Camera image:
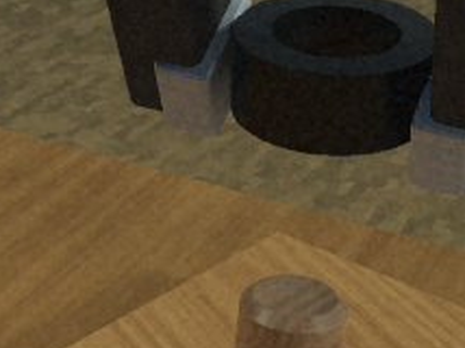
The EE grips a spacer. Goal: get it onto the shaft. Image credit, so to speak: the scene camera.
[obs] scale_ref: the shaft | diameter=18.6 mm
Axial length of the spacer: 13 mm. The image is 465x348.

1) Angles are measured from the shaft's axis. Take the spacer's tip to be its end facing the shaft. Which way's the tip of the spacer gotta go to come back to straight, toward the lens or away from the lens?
Toward

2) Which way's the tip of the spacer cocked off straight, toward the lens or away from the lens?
Away

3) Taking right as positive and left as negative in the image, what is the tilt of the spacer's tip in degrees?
3.3°

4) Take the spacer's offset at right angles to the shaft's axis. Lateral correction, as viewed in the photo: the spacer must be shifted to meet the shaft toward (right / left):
Left

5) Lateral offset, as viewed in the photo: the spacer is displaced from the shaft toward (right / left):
Right
